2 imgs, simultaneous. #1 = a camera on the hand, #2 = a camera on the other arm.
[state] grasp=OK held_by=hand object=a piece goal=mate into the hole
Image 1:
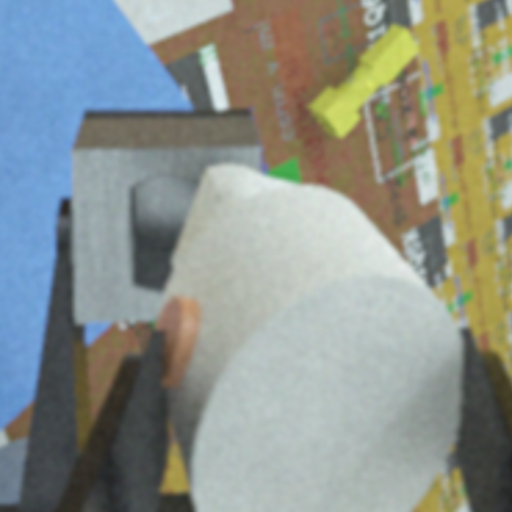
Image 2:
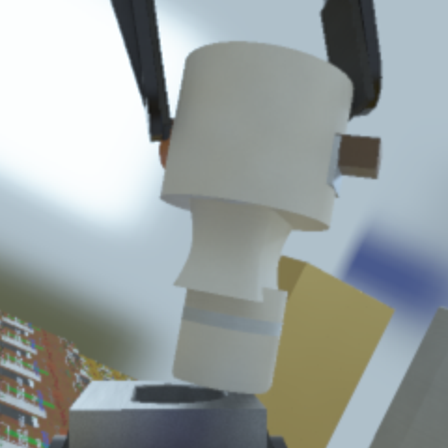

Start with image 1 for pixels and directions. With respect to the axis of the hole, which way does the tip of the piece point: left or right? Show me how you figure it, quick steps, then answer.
Tip at (220,220)
50 mm back along its center line: (294,356)
If it were straight, that would be at (235,353)
The difference has a component of 59.3 px right
At about 6.65 px/mm, that's 59.3 / 6.65 = 8.9 mm
Its tail end leans asin(8.9 / 50) = 10° that way, so its tip points left
Answer: left
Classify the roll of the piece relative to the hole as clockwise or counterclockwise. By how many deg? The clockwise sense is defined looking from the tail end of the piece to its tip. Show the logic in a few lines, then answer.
Across its tip, its midline runs from (201,273) to (240,167)
Matched to the hole, that would run from (219,273) to (221,165)
So it's rolled about 19° clockwise
Answer: clockwise, 19°
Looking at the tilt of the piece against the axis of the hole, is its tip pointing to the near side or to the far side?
near side
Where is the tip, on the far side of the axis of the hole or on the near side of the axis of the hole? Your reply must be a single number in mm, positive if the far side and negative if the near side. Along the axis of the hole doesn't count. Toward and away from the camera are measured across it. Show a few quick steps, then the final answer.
Image 1: tip at (220,220), hole at (167,236)
Image 2: tip at (215,379), hole at (167,393)
Let g be the gap along the axis, d the offset away from image 1's camera, and s the offset to the right in image 1
s ≈ 10.7 mm
In image 1 it looks -2.9 mm out along the axis: 0.4 g + 0.91 d - 0.06 s = -2.9
In image 2 it looks 2.8 mm out along the axis: 0.99 g - 0.16 d + 0.01 s = 2.8
Solving: g = 2.2 mm, d = -3.4 mm
Answer: -3.4
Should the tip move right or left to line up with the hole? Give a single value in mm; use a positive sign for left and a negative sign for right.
10.7
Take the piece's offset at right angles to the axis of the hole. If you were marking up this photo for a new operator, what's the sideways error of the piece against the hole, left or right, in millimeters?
Right, 10.7 mm
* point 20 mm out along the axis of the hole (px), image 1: (166,281)
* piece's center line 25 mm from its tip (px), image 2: (234,269)
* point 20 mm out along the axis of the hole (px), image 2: (167,300)
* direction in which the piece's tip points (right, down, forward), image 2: [-0.18, 0.98, -0.04]
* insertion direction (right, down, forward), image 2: [0.00, 1.00, -0.07]
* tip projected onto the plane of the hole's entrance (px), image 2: (215,390)
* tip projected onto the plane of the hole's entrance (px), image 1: (220,216)
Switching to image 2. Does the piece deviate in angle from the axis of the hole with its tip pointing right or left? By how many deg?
left, 10°
